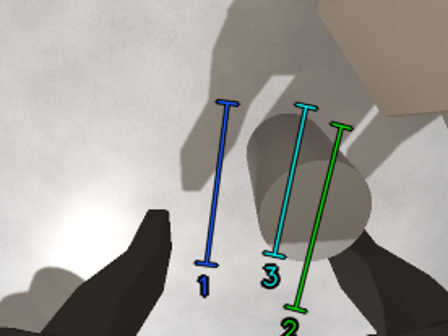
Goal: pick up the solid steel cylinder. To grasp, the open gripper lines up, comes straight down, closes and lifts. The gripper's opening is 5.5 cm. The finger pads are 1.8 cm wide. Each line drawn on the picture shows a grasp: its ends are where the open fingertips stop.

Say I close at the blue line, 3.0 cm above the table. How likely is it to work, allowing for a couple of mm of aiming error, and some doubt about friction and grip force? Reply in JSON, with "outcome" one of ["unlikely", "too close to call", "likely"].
{"outcome": "unlikely"}
